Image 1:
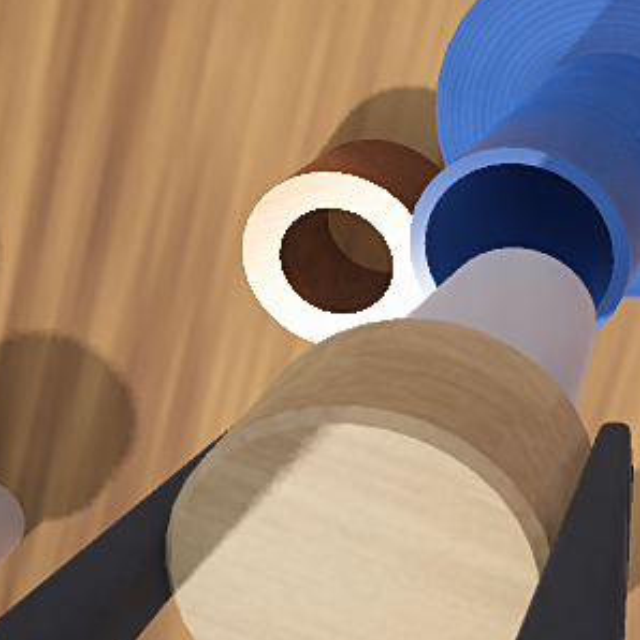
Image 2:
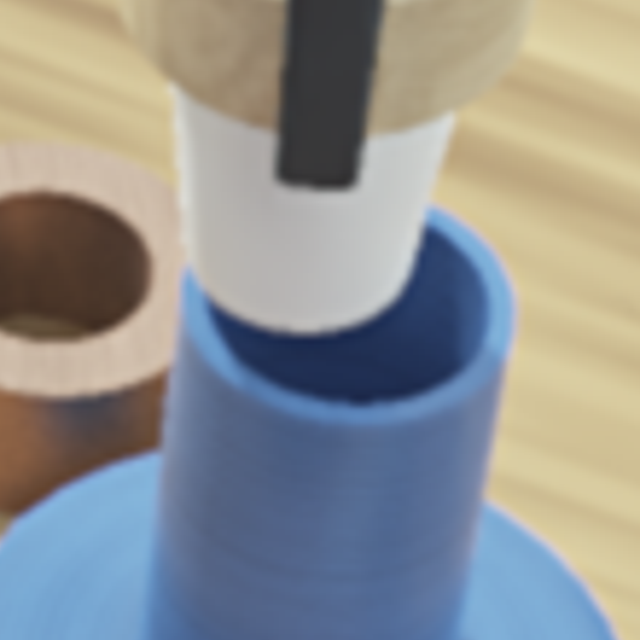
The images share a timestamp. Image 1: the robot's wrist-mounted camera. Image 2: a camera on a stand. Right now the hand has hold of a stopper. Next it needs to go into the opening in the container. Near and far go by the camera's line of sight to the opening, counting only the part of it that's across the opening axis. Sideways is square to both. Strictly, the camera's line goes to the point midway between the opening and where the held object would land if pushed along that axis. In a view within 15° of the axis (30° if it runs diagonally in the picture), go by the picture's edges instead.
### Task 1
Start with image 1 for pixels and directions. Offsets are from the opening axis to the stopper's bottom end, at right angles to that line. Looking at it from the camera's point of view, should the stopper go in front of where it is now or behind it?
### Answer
front

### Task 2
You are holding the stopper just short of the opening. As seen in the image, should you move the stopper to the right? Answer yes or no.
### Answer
No

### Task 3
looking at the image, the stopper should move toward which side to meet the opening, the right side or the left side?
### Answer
the left side

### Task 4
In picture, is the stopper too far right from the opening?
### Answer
Yes

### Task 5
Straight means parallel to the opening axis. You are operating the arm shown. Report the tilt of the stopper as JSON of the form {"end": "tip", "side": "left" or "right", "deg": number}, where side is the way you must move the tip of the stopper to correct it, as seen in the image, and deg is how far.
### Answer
{"end": "tip", "side": "right", "deg": 2}

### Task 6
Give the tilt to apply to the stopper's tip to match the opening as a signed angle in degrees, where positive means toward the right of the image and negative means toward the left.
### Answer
+2°

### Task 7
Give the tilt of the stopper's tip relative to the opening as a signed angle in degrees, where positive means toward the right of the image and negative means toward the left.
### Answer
-2°
